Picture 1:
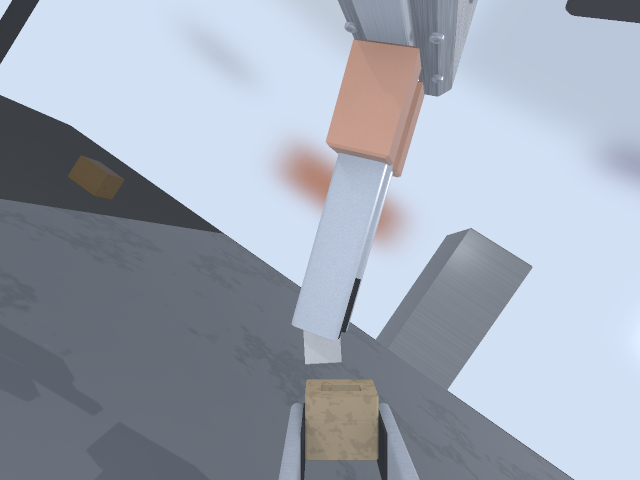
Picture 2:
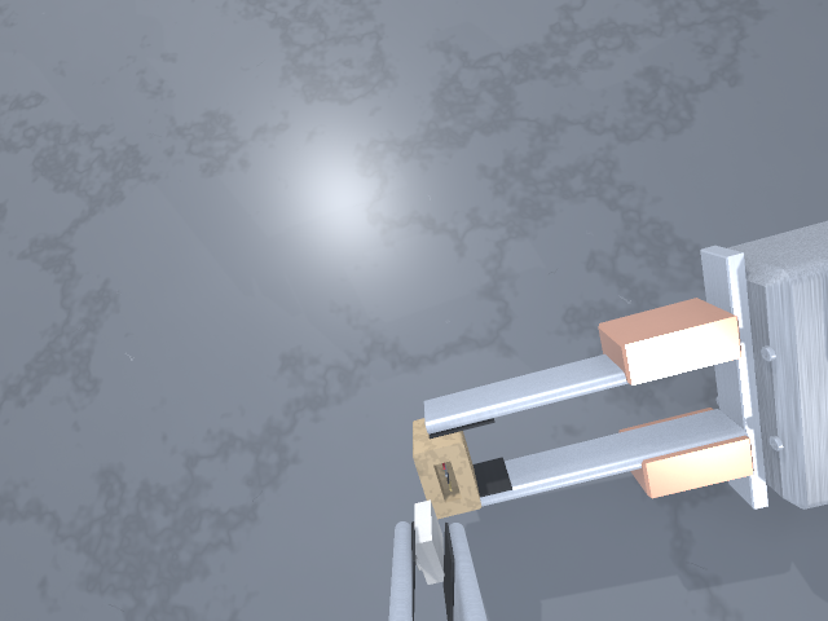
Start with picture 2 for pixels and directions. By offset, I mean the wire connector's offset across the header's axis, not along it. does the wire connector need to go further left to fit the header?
no

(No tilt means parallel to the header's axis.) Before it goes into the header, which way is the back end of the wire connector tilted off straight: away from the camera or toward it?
The back end is tilted 3° away from the camera.

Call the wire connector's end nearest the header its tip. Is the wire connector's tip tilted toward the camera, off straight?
Yes.

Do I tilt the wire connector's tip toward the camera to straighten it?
No.

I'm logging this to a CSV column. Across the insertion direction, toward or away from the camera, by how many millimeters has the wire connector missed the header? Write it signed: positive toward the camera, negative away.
-8.3

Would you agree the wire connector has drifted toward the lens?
No

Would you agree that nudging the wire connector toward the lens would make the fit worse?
No

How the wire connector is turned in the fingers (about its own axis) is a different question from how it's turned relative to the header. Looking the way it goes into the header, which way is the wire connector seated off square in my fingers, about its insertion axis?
Counterclockwise

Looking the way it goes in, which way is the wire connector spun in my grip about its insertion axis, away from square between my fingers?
Counterclockwise
